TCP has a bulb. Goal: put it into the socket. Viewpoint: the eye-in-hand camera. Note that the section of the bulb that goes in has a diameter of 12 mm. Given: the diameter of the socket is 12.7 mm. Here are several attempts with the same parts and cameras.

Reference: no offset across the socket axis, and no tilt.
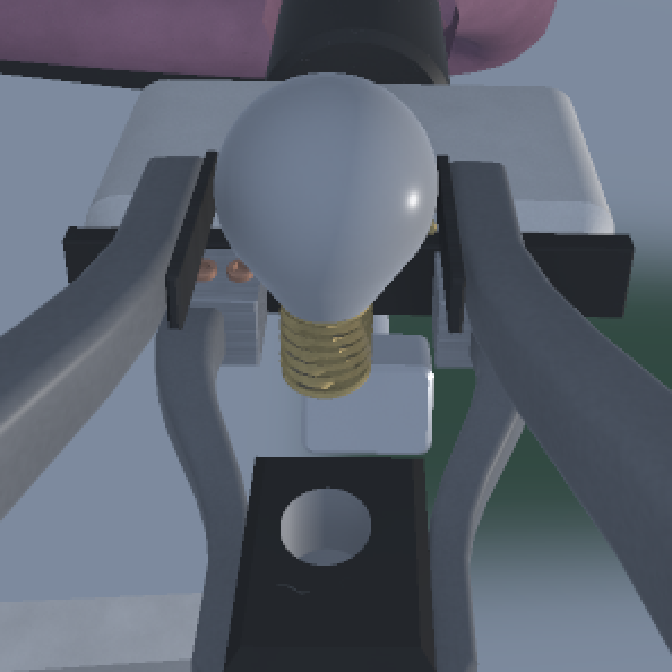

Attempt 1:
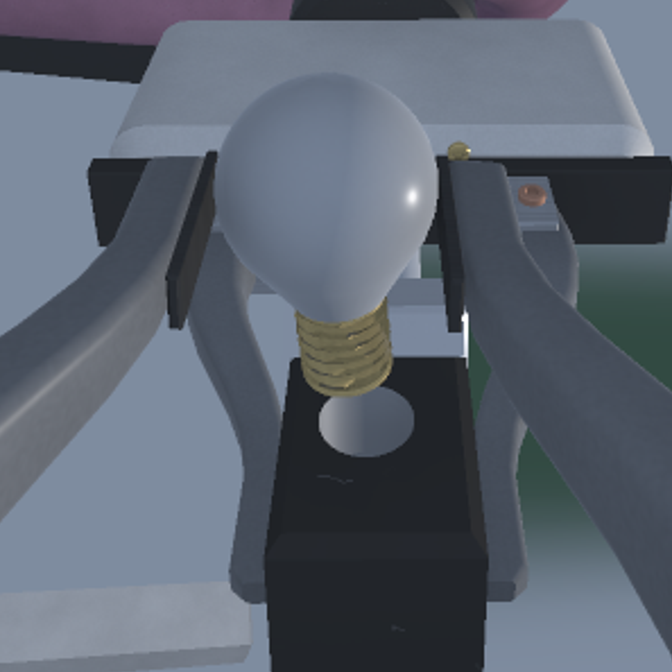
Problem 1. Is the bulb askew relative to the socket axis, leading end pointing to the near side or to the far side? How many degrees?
0°

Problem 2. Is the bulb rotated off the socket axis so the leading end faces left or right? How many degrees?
Right, 4°

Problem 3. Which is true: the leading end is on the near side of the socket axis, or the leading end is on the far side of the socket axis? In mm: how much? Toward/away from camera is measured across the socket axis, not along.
Far side, 0.3 mm
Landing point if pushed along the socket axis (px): (349, 418)
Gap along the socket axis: 8.6 mm

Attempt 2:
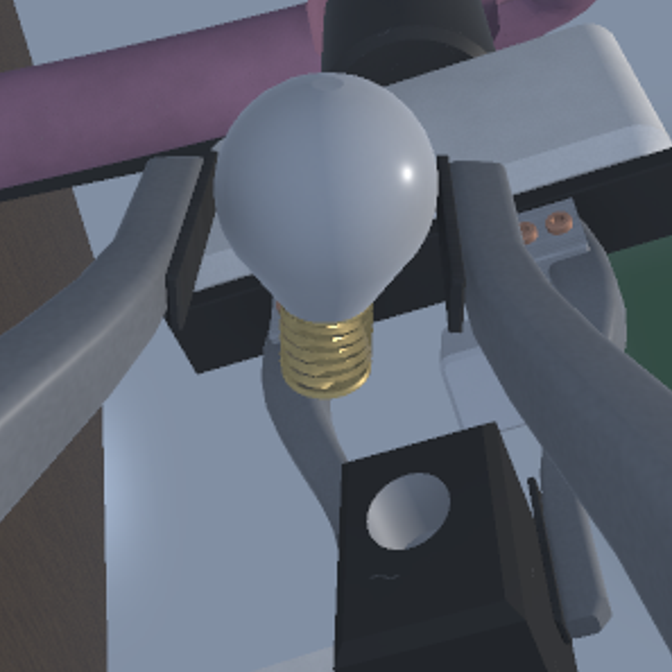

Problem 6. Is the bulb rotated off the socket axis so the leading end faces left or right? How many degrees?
Left, 19°

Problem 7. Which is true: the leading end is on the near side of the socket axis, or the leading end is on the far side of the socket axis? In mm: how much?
Near side, 4.5 mm
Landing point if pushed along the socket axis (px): (405, 540)
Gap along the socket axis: 31.9 mm

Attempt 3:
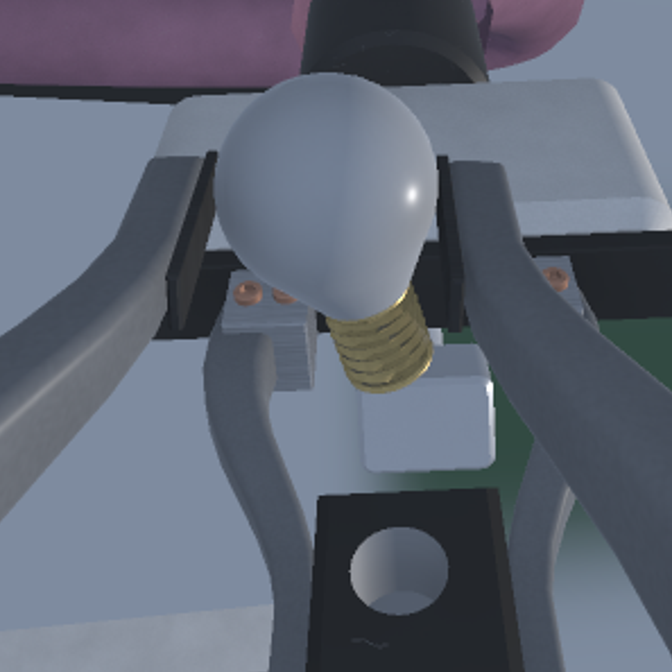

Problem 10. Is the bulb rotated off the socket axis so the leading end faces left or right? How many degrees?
Right, 14°

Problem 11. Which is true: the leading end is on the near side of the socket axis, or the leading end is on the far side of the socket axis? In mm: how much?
Far side, 9.6 mm
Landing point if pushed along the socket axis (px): (398, 506)
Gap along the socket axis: 24.8 mm

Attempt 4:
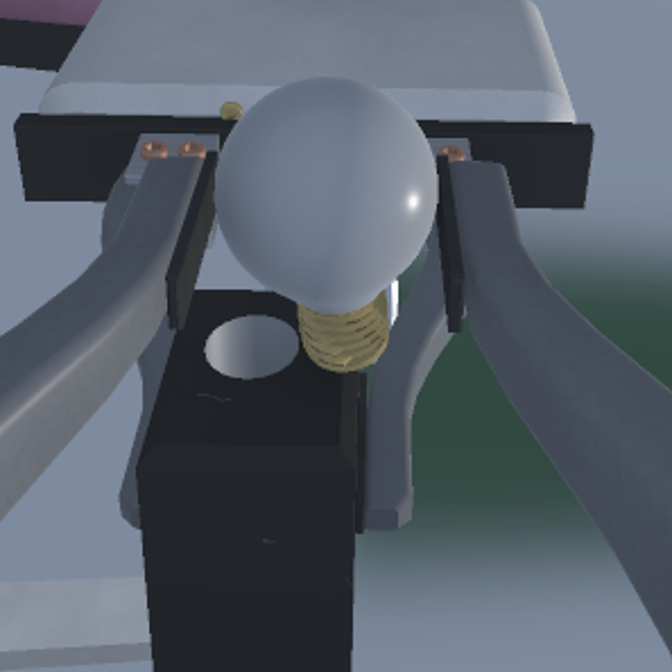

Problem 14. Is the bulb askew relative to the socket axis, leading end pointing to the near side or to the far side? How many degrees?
Far side, 12°

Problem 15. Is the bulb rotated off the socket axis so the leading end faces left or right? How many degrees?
Right, 6°

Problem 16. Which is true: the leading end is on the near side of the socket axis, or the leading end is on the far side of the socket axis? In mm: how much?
Near side, 1.6 mm
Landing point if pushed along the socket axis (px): (346, 349)
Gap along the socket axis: 2.1 mm
